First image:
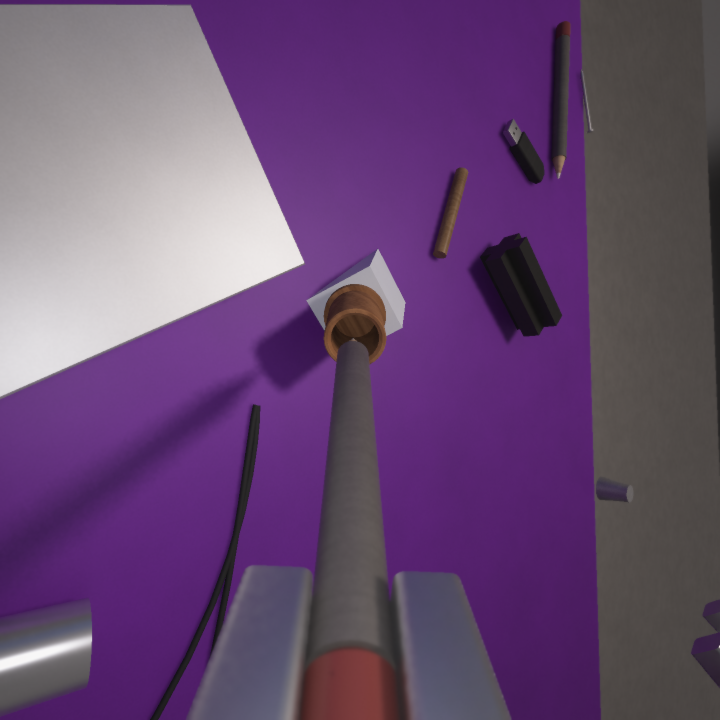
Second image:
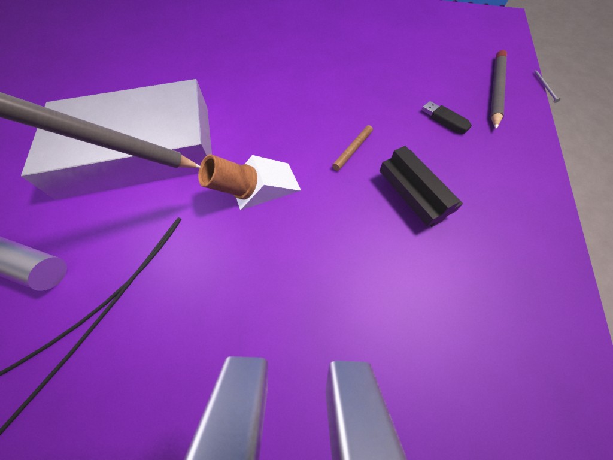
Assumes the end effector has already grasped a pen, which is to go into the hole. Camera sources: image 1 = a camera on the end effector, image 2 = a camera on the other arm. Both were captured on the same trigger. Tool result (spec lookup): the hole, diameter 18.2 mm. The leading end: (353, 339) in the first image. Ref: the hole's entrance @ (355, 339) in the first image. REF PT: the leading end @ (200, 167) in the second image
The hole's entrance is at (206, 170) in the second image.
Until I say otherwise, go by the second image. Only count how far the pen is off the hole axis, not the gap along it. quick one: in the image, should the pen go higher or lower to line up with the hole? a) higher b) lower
b
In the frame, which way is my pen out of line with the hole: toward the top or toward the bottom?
top
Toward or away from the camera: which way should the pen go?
Toward the camera
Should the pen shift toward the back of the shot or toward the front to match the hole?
Toward the front
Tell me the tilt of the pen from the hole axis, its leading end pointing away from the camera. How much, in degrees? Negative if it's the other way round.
0
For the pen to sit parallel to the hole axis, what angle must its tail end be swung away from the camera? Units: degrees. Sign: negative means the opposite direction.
0
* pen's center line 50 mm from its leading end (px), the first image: (352, 404)
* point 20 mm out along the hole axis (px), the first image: (355, 359)
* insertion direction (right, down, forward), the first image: [-0.01, -0.37, 0.93]
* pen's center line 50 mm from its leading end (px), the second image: (116, 140)
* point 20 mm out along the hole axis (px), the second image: (177, 161)
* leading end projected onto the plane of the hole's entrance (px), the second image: (206, 169)
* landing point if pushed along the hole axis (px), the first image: (353, 336)
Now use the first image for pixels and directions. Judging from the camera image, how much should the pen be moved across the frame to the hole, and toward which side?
1 mm toward the right
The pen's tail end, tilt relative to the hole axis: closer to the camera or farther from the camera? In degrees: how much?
0°
